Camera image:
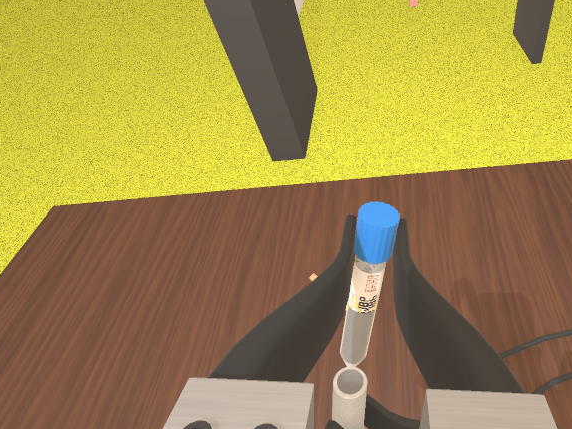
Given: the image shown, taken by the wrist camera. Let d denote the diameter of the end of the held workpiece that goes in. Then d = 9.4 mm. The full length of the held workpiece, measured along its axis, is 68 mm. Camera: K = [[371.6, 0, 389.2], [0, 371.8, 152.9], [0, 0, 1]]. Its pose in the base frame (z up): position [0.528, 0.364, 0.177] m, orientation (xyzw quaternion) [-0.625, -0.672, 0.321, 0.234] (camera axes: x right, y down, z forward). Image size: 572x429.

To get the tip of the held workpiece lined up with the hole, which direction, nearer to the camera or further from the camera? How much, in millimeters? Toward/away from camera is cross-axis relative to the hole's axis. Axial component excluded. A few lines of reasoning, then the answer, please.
Leading end at (350, 366), hole at (349, 381)
Gap along the axis ≈ 11.2 mm
Pushed straight in, it lands at (348, 387)
Its miss has a component of 6.2 px nearer to the camera
Scale that way ≈ 2.57 px/mm
Offset = 6.2 / 2.57 = 2.4 mm
So: further, 2.4 mm
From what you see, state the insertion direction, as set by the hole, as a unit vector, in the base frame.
[0.37, -0.12, -0.92]
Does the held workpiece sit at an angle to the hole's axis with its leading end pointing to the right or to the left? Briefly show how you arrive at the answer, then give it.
Leading end at (350, 366)
50 mm back along its center line: (370, 261)
If it were straight, that would be at (356, 252)
The difference has a component of 13.5 px to the right
At about 3.29 px/mm, that's 13.5 / 3.29 = 4.1 mm
Its back end leans asin(4.1 / 50) = 5° that way, so its leading end points to the left
So: left
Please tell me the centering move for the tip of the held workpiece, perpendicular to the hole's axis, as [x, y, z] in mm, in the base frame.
[-2.3, -0.2, -0.9]
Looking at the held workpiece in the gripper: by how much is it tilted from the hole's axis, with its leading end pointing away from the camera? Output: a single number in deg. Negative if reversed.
4
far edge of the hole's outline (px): (350, 368)
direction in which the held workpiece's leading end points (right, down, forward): [-0.17, 0.88, 0.44]
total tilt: 6°
